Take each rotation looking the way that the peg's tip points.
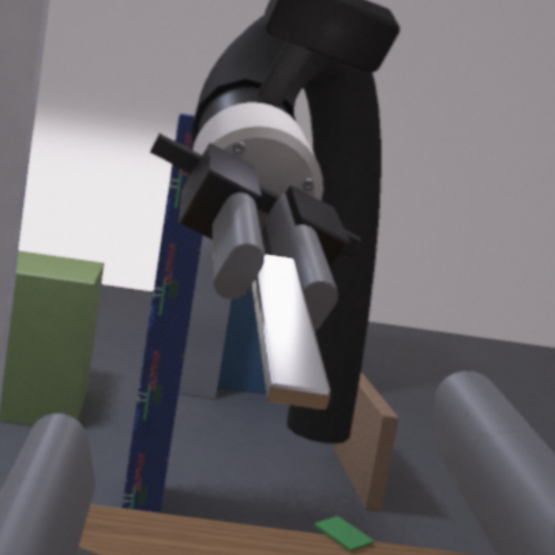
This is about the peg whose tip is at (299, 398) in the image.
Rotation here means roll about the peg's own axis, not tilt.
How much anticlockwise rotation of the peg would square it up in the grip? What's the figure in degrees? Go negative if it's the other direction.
20
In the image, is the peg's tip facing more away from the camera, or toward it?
Toward
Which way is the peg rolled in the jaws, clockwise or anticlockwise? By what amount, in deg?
Clockwise, 20°
